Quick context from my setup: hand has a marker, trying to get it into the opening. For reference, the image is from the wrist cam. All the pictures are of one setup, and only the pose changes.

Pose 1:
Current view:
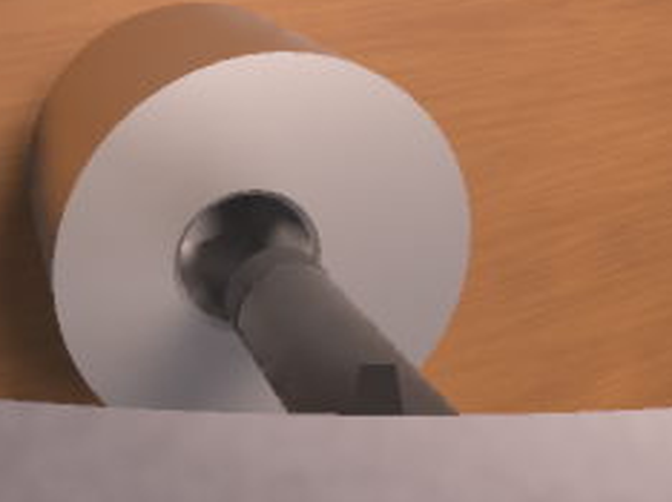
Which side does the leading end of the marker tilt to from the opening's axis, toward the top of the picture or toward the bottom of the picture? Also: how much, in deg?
0°
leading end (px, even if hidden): x=275, y=294
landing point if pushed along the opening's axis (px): x=262, y=277
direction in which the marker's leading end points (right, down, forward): [-0.38, -0.24, 0.89]
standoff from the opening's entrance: 7.3 mm

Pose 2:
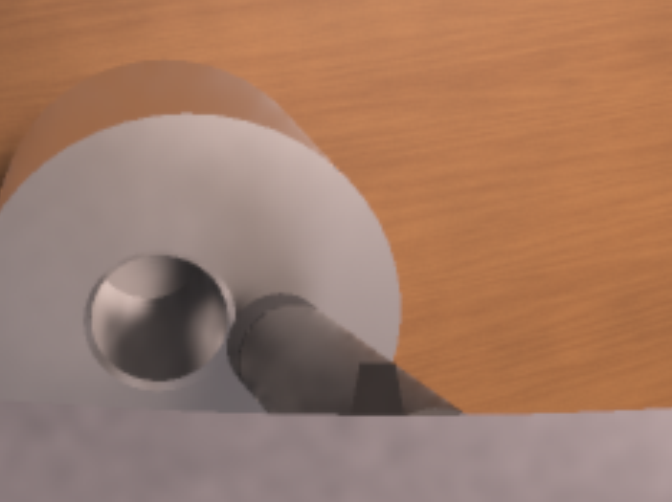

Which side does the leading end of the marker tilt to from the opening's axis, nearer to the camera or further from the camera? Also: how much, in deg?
further, 5°
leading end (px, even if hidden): x=276, y=342
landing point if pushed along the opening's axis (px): x=269, y=328
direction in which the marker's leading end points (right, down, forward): [-0.38, -0.07, 0.92]
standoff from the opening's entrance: 6.2 mm
